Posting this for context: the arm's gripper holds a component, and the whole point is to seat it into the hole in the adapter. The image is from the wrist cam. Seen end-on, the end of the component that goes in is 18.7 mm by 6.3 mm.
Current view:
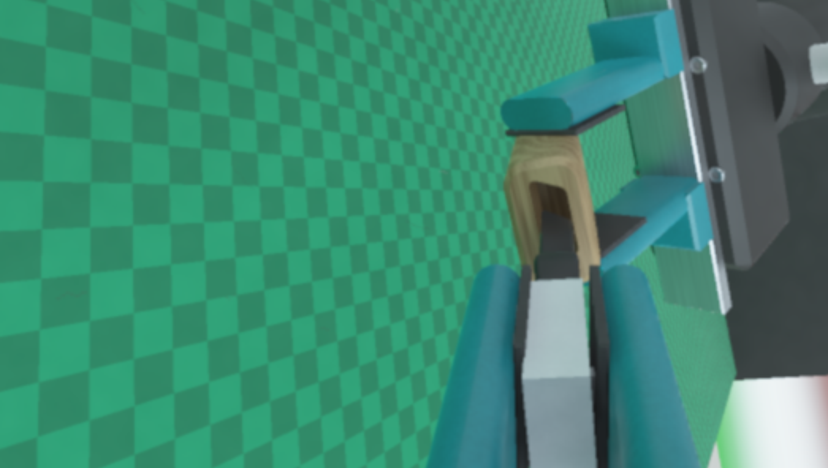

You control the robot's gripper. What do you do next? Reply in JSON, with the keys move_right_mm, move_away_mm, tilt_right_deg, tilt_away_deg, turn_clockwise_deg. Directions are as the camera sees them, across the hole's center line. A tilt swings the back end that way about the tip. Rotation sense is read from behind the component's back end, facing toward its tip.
{"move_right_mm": -1.0, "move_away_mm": -4.9, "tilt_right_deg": 0, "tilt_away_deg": -2, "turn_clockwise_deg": -7}
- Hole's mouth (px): [555, 223]
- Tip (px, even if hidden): [559, 250]
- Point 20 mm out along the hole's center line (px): [554, 266]
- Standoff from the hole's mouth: 2.3 mm
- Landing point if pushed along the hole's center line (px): [559, 245]
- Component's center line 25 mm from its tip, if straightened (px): [559, 312]
